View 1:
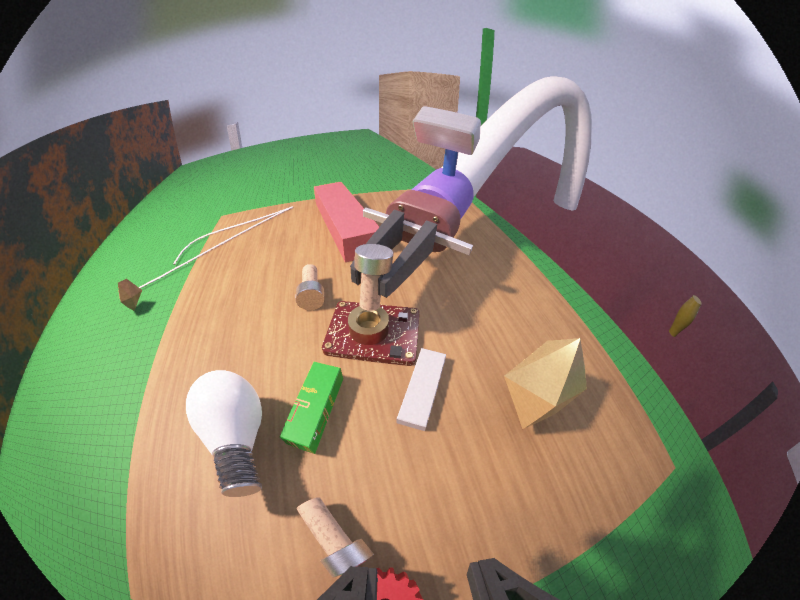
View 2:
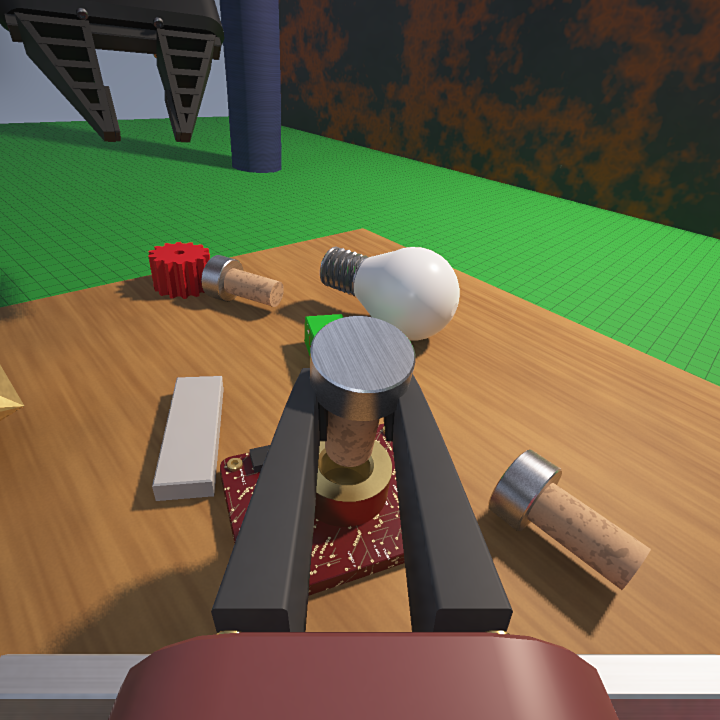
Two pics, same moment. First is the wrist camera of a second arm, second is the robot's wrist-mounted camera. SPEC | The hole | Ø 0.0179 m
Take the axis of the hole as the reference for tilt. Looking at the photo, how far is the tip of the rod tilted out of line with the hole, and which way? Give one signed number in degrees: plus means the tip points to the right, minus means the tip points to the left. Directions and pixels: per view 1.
-7°

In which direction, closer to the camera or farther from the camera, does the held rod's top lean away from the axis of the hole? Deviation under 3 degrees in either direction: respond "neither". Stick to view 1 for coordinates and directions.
farther

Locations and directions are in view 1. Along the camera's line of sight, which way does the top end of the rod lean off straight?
Away from the camera

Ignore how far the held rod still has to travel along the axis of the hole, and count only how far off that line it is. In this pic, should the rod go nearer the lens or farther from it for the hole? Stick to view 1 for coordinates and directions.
Nearer

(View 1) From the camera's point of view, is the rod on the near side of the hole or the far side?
The far side.
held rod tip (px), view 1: (369, 304)
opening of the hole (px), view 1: (368, 318)
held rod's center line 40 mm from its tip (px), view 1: (373, 258)
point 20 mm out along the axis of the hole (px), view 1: (366, 300)
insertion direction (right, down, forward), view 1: [-0.01, 0.74, 0.67]
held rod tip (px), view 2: (349, 445)
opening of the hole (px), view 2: (345, 462)
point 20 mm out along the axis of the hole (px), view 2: (350, 420)
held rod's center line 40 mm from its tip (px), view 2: (361, 364)
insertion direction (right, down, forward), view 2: [-0.08, 0.82, 0.57]
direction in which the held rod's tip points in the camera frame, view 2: [-0.08, 0.67, 0.73]
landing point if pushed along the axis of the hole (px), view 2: (346, 471)
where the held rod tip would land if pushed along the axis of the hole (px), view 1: (370, 315)

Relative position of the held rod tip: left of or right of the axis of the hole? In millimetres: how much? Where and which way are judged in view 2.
right, 0.4 mm
